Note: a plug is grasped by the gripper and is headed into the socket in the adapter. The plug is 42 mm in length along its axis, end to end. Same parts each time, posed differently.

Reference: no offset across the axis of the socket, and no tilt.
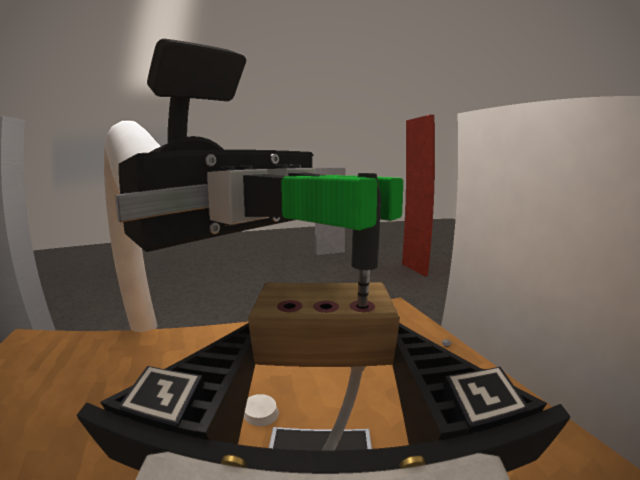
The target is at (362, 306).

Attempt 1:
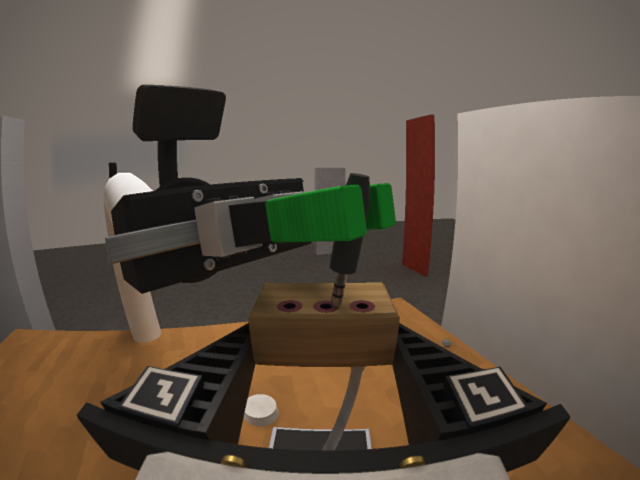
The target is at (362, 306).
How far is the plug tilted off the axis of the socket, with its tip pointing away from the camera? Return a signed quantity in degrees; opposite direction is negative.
+6.0

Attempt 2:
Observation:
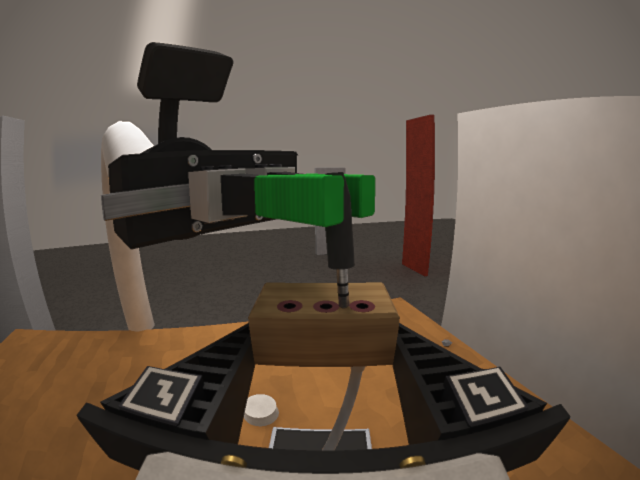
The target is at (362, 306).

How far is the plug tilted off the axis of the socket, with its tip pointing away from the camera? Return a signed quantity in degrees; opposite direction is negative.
-2.8

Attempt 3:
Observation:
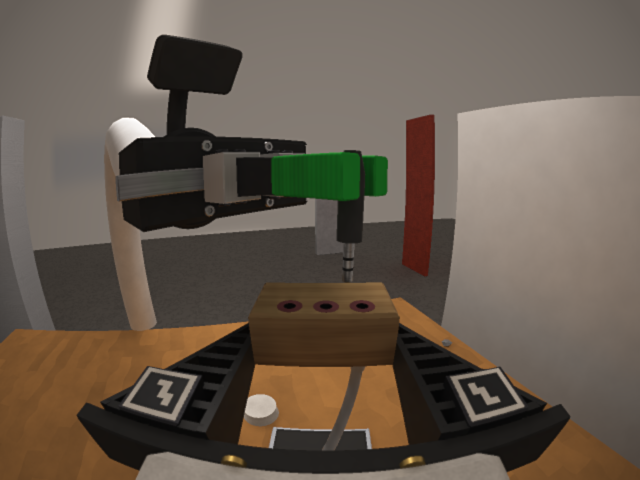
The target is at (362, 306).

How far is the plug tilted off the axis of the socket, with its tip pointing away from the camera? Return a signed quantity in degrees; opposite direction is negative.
-1.7

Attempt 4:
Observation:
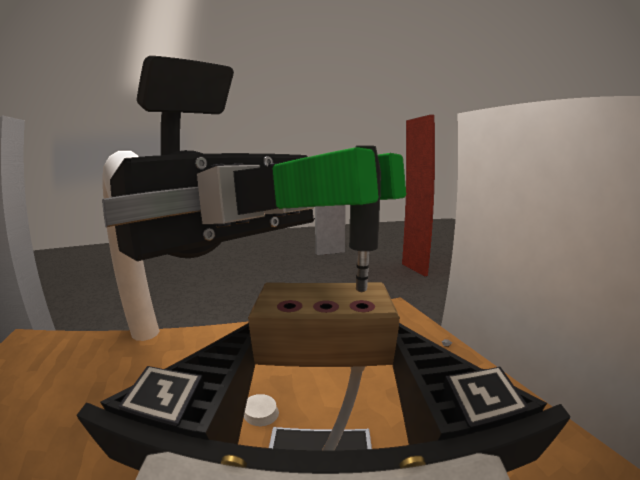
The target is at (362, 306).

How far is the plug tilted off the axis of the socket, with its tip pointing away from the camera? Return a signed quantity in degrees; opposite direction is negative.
+2.8

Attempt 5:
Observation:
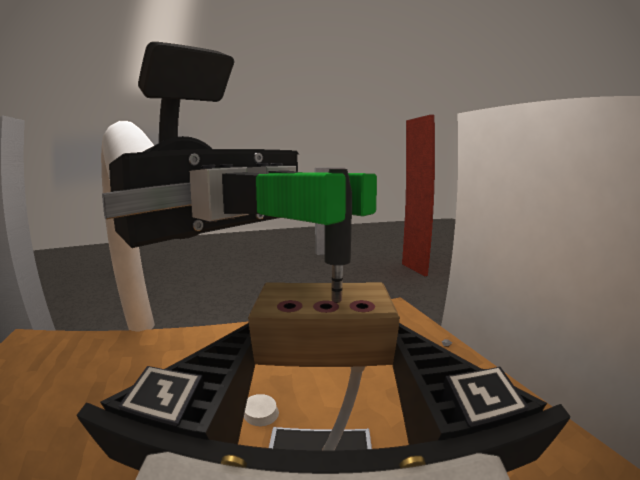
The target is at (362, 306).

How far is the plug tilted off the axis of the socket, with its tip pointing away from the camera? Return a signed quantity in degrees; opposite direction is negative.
0.0
